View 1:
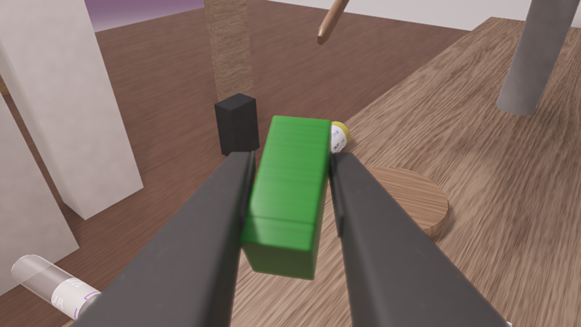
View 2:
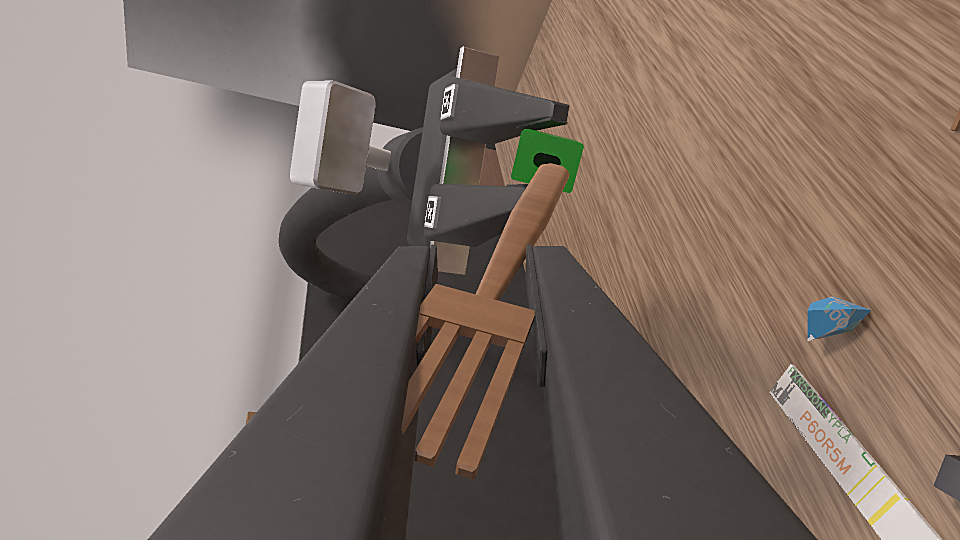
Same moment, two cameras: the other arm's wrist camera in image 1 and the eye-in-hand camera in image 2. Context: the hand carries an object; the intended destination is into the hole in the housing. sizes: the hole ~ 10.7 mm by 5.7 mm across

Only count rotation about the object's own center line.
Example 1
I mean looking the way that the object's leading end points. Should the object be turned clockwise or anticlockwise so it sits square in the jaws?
Anticlockwise
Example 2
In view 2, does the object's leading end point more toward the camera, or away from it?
Away
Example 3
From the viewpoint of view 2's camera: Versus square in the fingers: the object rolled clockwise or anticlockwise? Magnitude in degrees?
Clockwise, 8.4°
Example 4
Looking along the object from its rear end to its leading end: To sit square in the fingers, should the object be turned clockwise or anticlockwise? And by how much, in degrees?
Anticlockwise, 8.4°
